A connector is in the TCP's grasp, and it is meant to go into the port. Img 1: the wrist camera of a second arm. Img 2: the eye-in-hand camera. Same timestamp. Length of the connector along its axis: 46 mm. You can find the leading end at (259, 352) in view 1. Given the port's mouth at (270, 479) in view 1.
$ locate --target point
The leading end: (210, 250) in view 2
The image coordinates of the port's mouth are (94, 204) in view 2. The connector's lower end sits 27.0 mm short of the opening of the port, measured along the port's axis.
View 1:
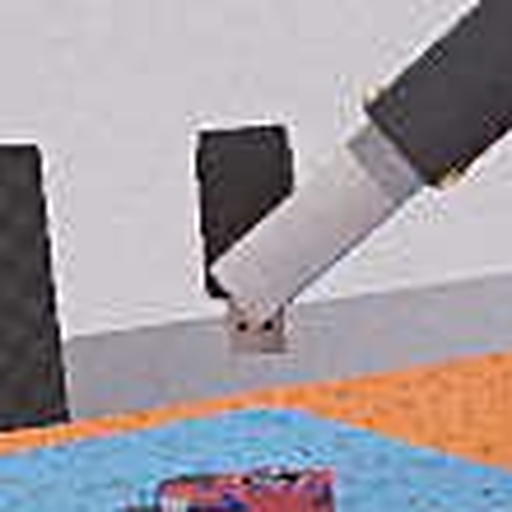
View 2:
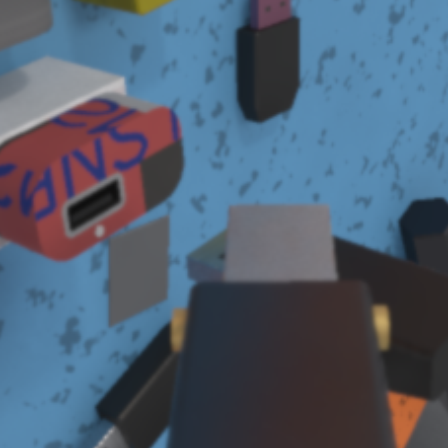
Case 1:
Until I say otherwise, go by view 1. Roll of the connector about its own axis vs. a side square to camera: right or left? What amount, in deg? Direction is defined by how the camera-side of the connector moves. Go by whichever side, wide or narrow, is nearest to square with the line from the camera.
Unclear from this view: probably between 16.0° left and 21.0° right. A closer look or another angle would help.
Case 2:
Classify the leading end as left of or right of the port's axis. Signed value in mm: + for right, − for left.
0.0
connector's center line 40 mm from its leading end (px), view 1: (244, 157)
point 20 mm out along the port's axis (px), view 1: (262, 385)
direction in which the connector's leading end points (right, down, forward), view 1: [0.09, 0.98, 0.19]
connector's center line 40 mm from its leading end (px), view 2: (424, 333)
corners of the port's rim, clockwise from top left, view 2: (65, 207), (118, 177), (121, 202), (70, 233)
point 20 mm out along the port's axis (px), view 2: (178, 236)
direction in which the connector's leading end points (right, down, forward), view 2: [-0.79, -0.24, 0.56]
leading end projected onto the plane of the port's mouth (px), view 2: (94, 206)
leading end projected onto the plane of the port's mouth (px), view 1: (270, 478)
